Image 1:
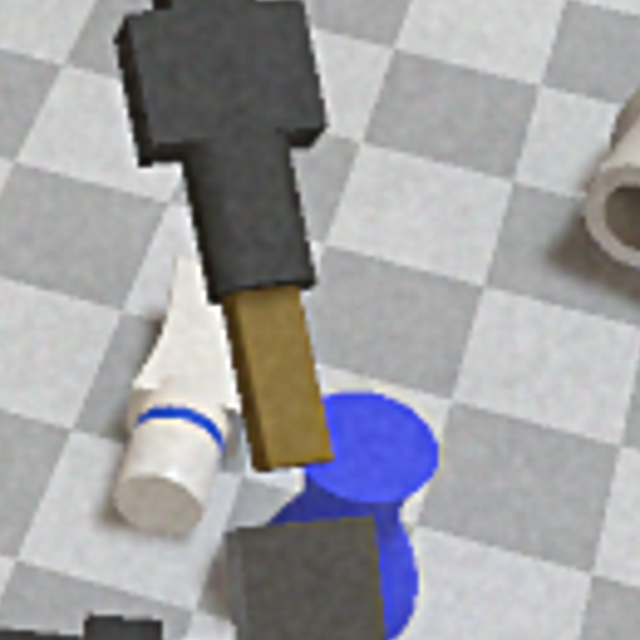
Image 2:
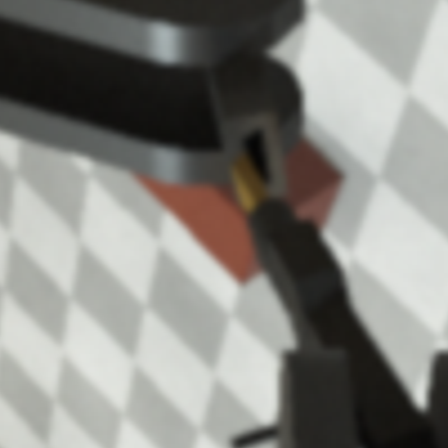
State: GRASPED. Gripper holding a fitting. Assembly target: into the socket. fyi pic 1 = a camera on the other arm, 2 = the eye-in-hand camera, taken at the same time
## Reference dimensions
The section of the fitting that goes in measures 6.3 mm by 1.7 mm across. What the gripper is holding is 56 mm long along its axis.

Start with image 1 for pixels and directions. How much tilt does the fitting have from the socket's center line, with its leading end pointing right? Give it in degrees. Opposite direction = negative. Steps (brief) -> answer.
Leading end at [297, 465]
30 mm back along its center line: [217, 69]
If it were straight, that would be at [256, 49]
The difference has a component of 40.8 px left
At about 13.84 px/mm, that's 40.8 / 13.84 = 2.9 mm
Its rear end leans asin(2.9 / 30) = 6° that way, so its leading end points right
So: 6
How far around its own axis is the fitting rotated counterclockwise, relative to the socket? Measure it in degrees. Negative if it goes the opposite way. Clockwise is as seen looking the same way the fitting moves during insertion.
5
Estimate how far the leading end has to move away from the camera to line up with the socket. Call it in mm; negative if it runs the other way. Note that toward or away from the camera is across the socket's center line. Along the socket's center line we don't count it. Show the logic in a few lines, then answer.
Image 1: leading end at [297, 465], socket at [298, 523]
Image 2: leading end at [243, 180], socket at [256, 158]
Let g be the gap along the axis, d the offset away from image 1's camera, and s the offset to the right in image 1
s ≈ 0.4 mm
In image 1 it looks 4.1 mm out along the axis: 1.0 g - 0.04 d = 4.1
In image 2 it looks -1.9 mm across the axis (right is positive): 0.95 d - 0.32 s = -1.9
Solving: g = 4.0 mm, d = -1.9 mm
So: 1.9
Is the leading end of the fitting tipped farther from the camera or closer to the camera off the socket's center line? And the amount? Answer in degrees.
Closer, 6 deg
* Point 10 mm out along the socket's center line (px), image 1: [284, 386]
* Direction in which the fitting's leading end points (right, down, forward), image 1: [0.19, 0.98, -0.10]
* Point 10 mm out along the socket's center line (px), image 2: [269, 207]
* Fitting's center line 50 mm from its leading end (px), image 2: [389, 432]
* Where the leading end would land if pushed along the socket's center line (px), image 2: [238, 161]
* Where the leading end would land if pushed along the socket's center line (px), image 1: [302, 522]
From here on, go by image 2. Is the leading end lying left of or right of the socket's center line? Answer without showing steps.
Left
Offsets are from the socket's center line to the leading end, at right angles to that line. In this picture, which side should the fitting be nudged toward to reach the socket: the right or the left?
It should be nudged toward the right.
